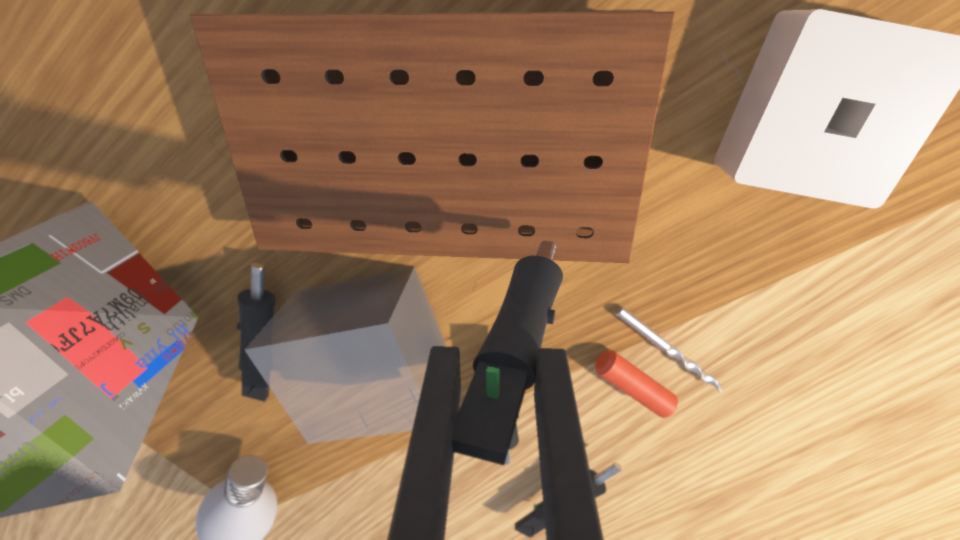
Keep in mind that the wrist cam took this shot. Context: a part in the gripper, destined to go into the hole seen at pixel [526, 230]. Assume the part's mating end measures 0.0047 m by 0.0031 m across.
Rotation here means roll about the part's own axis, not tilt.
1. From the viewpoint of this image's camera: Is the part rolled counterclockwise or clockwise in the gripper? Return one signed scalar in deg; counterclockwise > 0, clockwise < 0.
1.0
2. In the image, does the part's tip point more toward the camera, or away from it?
Away
